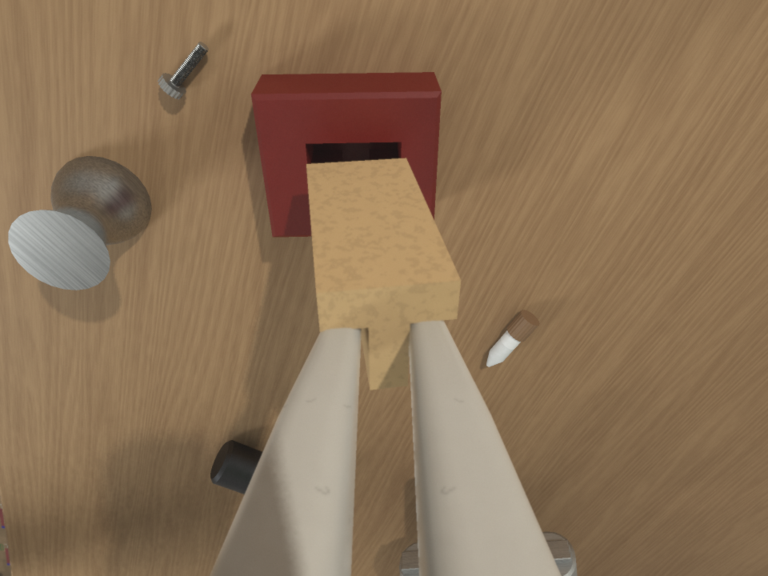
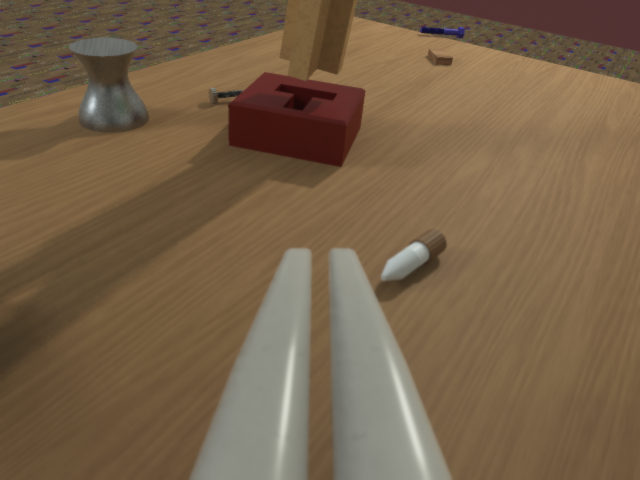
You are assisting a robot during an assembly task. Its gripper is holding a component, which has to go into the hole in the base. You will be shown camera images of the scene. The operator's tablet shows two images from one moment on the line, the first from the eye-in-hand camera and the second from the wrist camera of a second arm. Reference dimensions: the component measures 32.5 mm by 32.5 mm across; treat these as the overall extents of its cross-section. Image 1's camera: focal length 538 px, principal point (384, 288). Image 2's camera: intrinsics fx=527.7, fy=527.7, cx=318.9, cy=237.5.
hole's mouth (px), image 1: (355, 186)
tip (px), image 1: (358, 205)
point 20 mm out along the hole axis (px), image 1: (354, 213)
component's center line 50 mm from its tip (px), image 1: (378, 293)
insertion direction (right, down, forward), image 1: [-0.03, -0.60, 0.80]
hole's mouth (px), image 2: (301, 98)
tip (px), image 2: (305, 69)
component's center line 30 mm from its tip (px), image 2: (316, 9)
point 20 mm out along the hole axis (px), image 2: (303, 61)
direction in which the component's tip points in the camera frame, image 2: [-0.20, 0.78, 0.59]
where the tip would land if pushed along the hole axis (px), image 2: (303, 98)
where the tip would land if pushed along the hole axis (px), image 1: (358, 185)

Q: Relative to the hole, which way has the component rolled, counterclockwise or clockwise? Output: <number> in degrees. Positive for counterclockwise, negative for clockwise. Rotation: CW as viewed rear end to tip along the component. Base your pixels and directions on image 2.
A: 0

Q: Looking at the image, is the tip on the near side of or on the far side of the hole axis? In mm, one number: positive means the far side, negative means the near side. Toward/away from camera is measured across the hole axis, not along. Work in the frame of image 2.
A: 0

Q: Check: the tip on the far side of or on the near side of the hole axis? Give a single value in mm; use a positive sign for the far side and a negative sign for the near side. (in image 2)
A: 0
